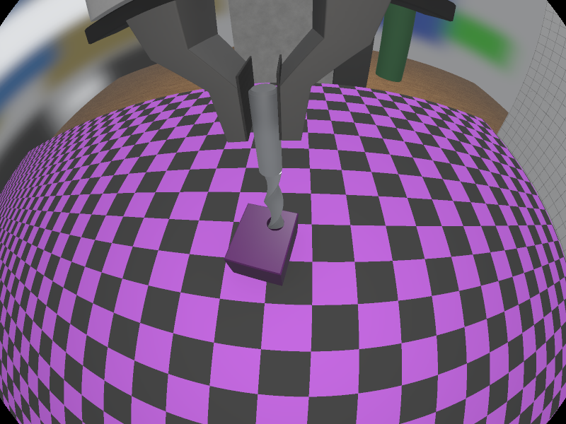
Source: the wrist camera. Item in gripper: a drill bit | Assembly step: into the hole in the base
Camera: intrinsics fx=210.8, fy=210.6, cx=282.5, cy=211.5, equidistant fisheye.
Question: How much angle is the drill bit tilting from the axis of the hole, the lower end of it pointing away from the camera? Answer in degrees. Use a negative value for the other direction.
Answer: 0

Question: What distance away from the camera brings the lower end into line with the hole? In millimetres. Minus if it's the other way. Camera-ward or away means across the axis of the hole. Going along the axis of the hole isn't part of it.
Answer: 1.8

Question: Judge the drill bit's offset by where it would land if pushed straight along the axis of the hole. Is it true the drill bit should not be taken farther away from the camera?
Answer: No

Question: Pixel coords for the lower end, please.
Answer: (276, 225)

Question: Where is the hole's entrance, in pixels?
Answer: (275, 223)

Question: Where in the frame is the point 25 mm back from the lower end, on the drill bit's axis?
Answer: (273, 198)

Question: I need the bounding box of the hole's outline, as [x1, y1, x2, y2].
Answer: [266, 215, 284, 230]

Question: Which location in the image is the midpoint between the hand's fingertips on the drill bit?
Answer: (266, 121)

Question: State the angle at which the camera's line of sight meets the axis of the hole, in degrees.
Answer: 32

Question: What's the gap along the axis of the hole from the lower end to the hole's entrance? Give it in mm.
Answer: 0.2 mm

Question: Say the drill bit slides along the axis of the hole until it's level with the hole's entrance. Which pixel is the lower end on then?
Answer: (276, 225)
